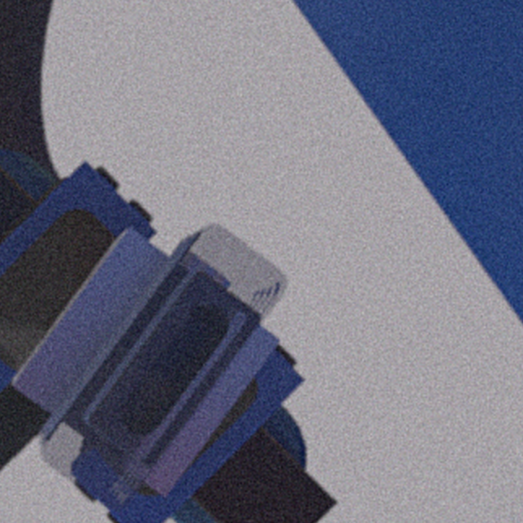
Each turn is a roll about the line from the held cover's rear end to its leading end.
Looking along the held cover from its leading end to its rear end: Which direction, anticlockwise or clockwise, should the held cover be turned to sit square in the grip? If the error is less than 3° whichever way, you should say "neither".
Clockwise

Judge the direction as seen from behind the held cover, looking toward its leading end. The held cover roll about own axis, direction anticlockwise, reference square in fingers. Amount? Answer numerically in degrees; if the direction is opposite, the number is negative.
-8

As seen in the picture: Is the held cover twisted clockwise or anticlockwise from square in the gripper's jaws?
Anticlockwise
